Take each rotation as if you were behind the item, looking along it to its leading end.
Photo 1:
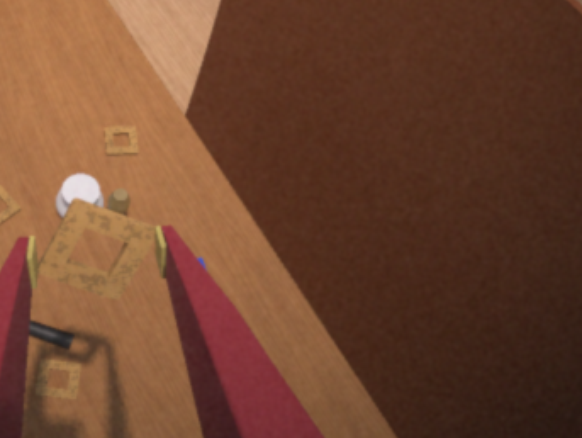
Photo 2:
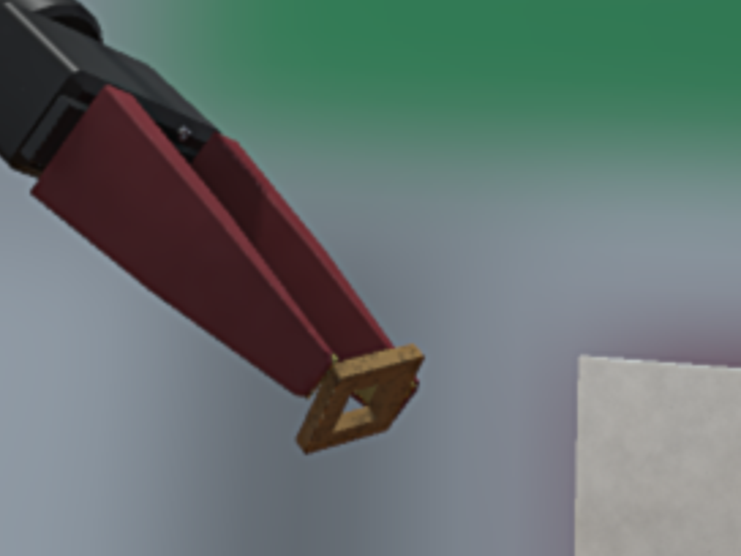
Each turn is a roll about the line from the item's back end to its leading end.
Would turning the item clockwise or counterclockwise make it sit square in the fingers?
Counterclockwise

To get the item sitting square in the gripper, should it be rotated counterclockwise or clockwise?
Counterclockwise
